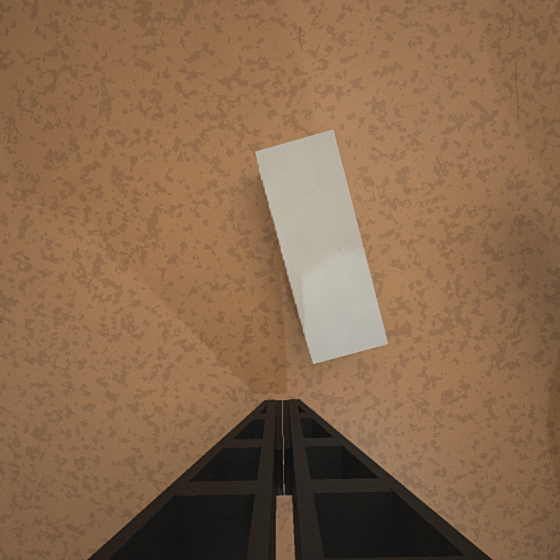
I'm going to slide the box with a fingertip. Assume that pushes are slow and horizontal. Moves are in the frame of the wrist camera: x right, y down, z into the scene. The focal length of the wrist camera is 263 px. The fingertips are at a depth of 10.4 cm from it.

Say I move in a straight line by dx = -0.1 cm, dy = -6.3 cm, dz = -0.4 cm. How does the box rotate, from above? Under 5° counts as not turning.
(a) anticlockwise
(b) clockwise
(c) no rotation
c

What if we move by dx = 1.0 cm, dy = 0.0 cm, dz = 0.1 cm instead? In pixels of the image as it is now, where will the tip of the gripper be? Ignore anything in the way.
(308, 417)

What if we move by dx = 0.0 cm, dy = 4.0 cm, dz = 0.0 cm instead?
(282, 518)
